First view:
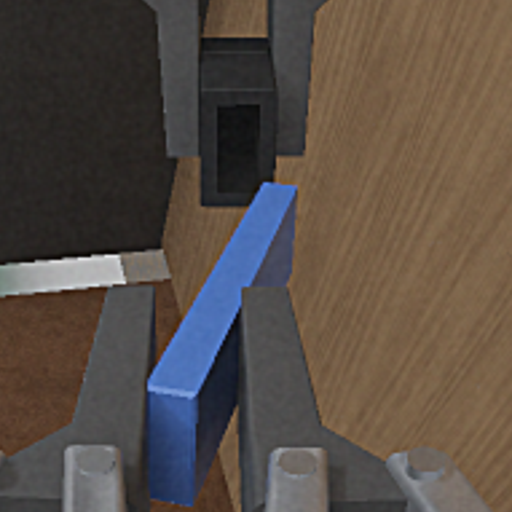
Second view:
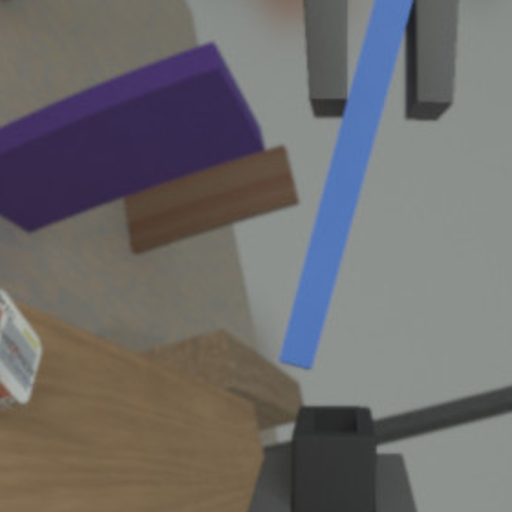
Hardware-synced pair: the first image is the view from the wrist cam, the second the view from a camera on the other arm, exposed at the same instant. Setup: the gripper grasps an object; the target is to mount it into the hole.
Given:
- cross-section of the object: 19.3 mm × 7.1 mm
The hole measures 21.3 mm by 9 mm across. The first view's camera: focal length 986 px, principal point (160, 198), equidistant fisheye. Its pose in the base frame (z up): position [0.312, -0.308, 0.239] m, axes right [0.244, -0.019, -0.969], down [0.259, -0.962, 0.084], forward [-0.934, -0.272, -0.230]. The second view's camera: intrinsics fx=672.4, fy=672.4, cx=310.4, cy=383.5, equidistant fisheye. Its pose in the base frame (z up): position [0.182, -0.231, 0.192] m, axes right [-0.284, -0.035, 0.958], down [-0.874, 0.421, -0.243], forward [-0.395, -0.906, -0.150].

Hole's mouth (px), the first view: (237, 150)
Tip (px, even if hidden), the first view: (278, 226)
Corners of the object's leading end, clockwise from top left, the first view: (266, 184), (295, 187), (289, 268), (262, 264)
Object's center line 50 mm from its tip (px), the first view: (224, 339)
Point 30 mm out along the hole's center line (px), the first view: (243, 224)
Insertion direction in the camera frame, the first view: [0.04, -0.51, 0.86]
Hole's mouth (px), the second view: (334, 419)
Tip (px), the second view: (298, 353)
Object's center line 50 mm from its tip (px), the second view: (357, 134)
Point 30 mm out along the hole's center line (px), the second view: (336, 276)
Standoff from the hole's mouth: 12.4 mm
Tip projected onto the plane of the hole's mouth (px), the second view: (298, 407)
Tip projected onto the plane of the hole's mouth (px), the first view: (274, 196)

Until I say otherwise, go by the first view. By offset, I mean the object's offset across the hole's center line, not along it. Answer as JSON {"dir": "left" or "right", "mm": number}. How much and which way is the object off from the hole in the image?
{"dir": "right", "mm": 7.0}

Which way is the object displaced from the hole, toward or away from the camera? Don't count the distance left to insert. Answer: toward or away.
away

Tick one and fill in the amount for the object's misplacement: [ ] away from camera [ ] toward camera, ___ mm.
Away from camera, 12.4 mm

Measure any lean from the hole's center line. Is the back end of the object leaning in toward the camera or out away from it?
toward

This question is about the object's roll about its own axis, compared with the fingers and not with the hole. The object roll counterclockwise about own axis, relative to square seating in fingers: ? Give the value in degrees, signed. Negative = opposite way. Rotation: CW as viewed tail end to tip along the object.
-1
